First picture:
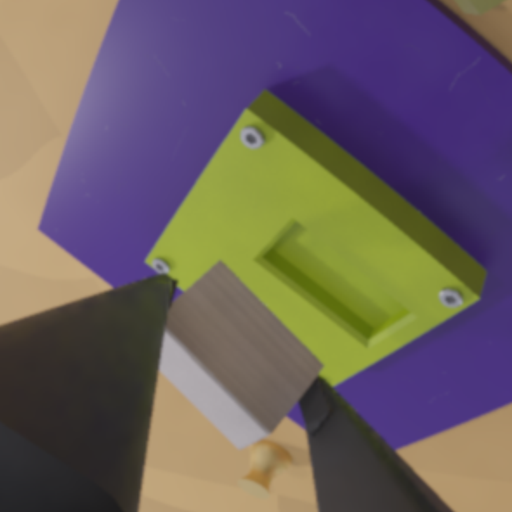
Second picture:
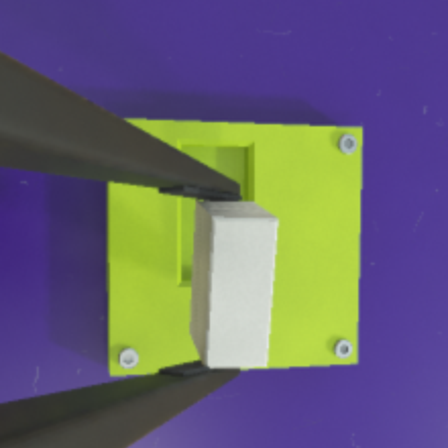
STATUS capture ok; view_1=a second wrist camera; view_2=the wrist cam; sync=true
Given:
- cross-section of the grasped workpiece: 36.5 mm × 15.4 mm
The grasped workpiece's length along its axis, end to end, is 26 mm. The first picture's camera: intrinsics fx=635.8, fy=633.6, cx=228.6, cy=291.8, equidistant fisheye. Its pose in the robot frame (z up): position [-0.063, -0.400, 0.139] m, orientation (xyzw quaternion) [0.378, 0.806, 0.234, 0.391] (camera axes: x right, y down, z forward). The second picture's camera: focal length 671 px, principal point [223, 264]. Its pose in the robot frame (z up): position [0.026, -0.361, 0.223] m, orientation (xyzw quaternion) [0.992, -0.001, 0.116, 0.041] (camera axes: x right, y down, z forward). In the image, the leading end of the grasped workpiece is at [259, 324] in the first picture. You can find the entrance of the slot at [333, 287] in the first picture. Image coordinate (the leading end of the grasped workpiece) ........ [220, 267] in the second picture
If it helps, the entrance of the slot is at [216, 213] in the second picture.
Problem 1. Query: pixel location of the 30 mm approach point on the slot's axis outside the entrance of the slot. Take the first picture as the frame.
[292, 363]
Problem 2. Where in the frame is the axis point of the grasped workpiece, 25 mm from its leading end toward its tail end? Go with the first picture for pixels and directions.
[200, 386]
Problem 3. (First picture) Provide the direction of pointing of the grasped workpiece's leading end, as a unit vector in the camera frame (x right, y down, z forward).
[0.57, -0.55, 0.62]
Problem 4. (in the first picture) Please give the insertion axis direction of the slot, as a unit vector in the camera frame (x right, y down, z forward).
[0.45, -0.67, 0.58]
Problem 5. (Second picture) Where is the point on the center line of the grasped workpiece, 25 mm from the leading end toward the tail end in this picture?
[240, 294]
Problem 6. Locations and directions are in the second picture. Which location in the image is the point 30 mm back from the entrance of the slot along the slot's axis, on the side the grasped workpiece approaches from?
[240, 214]
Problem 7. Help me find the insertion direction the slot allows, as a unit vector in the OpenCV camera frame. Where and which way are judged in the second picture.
[-0.23, -0.08, 0.97]
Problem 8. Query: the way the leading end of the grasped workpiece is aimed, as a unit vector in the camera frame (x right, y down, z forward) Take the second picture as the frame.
[-0.19, -0.25, 0.95]
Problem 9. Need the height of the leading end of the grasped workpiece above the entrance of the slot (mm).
30.3 mm
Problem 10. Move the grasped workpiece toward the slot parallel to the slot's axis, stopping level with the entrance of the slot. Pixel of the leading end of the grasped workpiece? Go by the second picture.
[198, 259]
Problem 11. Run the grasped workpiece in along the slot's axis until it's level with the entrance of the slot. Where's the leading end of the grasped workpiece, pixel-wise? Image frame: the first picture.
[304, 248]
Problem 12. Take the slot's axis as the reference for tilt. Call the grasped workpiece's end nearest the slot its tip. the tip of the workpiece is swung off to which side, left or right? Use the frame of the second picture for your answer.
right
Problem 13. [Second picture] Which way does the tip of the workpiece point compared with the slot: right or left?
Right
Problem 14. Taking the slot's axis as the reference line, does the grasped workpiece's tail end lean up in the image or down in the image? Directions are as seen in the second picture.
down
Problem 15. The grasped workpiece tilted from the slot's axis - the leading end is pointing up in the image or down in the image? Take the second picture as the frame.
up
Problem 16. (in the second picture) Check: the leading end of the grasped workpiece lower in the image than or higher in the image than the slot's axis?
lower
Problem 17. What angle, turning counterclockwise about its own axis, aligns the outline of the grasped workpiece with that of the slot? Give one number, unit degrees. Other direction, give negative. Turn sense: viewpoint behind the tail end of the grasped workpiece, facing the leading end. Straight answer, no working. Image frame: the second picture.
1
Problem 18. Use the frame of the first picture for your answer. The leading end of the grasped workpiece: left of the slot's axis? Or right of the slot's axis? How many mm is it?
left, 12.6 mm
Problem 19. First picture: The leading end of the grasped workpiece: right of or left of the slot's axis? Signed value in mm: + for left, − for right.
12.6
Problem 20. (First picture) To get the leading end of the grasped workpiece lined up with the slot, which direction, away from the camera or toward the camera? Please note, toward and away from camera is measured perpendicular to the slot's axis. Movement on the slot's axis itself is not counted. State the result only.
away
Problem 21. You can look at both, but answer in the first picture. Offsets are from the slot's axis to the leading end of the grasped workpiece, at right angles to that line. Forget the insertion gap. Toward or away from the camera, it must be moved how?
Away from the camera
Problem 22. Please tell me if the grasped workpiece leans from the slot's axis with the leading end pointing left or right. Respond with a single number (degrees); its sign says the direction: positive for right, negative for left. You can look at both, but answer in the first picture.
9
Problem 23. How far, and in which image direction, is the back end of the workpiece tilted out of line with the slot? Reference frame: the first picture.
9° to the left
